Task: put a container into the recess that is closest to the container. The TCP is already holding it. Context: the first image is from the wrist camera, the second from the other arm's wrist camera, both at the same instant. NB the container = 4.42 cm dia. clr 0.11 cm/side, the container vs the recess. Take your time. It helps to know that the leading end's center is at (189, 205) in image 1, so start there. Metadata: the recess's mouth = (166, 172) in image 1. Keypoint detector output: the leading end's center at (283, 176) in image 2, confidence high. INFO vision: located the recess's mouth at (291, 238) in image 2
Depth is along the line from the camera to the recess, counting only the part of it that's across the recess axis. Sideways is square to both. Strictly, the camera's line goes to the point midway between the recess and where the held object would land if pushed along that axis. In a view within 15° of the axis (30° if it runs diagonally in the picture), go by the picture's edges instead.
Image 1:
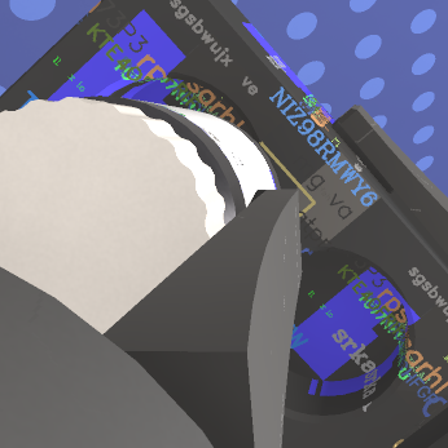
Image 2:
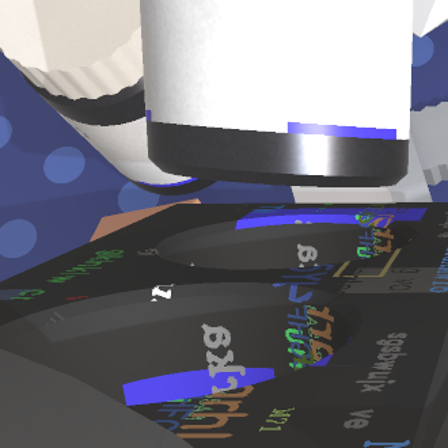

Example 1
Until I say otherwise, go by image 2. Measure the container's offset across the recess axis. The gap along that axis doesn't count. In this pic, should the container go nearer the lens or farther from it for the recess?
Farther
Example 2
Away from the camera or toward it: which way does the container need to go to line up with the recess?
away
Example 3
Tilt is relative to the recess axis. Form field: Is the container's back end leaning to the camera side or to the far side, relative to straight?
The back end leans 4° to the far side.
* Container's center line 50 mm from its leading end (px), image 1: (111, 226)
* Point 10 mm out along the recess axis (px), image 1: (154, 178)
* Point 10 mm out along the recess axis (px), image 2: (285, 187)
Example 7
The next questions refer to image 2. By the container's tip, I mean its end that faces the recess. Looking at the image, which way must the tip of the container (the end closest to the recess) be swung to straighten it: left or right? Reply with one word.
right
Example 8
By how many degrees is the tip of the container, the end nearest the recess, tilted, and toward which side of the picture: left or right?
6° to the left
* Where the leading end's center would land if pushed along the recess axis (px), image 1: (204, 195)
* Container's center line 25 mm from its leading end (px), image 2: (282, 28)
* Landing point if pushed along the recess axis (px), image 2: (292, 249)
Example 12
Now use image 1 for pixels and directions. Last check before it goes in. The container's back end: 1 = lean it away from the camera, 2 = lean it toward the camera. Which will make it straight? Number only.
1
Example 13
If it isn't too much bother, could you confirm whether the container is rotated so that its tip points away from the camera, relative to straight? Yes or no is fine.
Yes
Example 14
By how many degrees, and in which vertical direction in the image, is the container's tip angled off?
6° down
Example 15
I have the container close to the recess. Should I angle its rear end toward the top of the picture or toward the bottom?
Bottom
